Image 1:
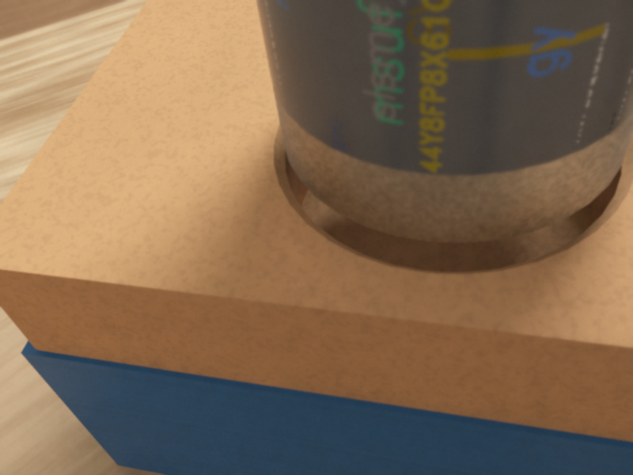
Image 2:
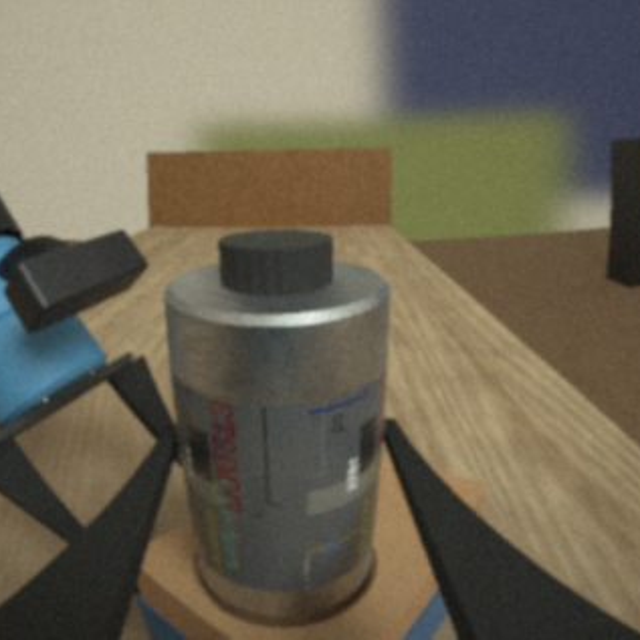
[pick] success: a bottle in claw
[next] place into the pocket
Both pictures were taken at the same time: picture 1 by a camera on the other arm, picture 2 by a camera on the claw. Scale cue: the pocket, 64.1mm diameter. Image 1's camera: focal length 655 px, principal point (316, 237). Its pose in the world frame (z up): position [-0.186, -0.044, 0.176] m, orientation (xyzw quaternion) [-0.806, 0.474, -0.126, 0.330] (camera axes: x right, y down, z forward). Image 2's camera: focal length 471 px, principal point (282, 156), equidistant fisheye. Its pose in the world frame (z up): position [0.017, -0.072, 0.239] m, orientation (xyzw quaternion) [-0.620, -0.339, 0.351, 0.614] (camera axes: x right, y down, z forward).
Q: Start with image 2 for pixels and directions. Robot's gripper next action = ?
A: It's lined up and straight, so guide it straight in.
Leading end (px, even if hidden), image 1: (448, 123)
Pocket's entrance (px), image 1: (446, 134)
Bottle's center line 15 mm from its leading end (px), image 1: (451, 55)
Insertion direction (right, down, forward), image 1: [0.11, 0.65, 0.75]
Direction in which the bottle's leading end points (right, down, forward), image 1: [0.11, 0.65, 0.75]
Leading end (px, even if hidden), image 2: (284, 555)
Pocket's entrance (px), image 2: (284, 559)
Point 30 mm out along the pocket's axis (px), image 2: (283, 506)
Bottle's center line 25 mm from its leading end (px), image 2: (283, 511)
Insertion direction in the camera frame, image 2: [0.02, 1.00, 0.00]
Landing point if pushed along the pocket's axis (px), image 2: (284, 559)
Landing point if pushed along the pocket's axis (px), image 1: (447, 134)

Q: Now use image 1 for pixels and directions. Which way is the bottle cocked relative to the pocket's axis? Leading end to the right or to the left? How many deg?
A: 0 degrees
